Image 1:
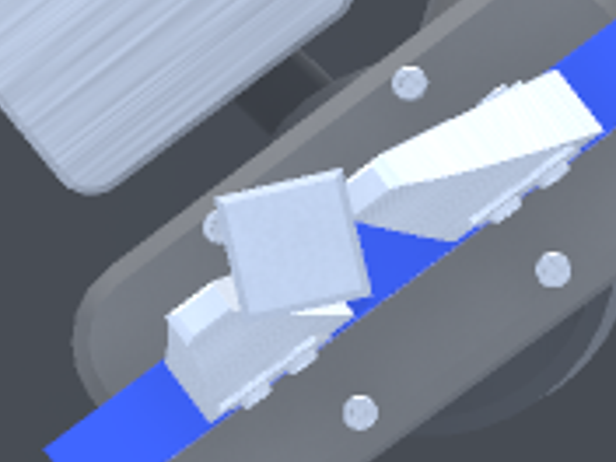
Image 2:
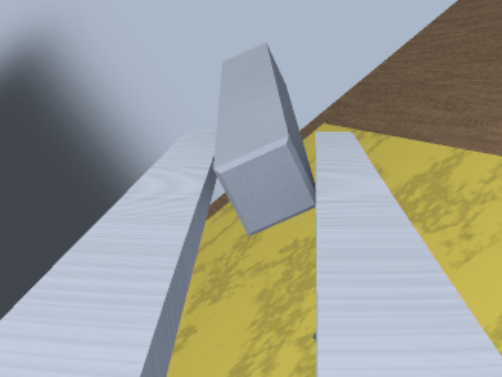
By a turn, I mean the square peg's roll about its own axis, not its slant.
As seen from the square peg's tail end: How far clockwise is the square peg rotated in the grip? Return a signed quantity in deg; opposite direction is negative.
-24
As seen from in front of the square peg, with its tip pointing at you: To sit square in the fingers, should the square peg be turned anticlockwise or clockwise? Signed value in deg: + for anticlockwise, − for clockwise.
+24
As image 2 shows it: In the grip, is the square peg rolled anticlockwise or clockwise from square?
anticlockwise
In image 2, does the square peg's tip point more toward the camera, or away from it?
away
